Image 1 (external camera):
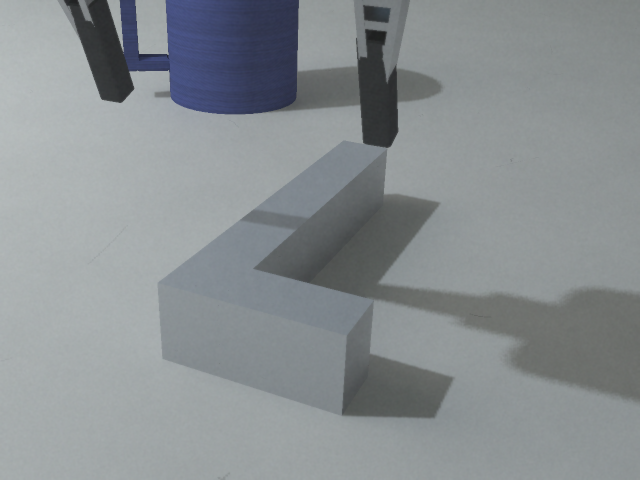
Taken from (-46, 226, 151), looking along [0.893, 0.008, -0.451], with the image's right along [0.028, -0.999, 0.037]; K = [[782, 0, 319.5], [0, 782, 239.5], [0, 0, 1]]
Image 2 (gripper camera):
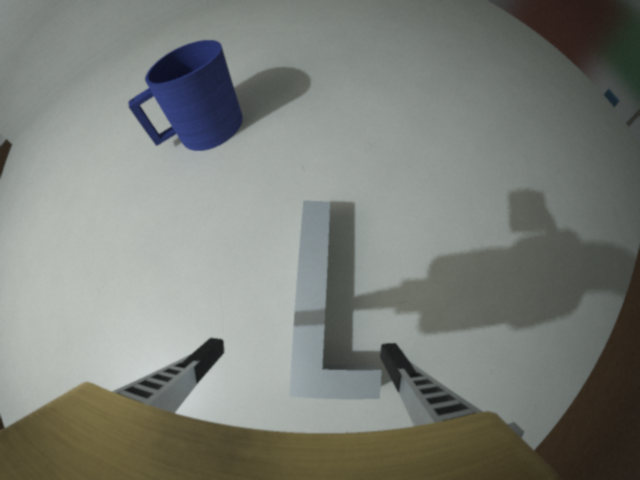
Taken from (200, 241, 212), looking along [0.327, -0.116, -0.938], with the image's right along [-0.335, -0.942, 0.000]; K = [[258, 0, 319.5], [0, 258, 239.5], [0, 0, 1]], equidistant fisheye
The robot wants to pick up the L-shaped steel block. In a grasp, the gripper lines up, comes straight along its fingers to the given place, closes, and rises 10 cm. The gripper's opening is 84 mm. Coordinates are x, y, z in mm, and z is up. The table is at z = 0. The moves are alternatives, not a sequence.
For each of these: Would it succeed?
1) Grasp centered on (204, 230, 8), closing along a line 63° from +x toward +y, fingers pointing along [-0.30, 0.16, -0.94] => Yes.
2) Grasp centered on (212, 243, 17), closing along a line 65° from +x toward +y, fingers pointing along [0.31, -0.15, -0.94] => Yes.
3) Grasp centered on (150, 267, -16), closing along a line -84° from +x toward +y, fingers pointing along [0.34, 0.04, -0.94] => No.
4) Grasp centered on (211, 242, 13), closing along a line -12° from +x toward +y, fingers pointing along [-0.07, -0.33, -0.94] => No.
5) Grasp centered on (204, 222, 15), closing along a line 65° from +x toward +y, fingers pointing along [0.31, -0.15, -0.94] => Yes.
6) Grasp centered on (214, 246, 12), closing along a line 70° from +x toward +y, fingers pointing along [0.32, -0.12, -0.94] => Yes.
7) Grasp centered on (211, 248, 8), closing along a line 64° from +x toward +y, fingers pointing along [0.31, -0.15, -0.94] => Yes.
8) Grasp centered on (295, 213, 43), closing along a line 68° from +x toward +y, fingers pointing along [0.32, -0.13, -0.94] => No.
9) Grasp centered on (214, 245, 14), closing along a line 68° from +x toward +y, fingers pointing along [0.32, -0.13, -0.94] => Yes.
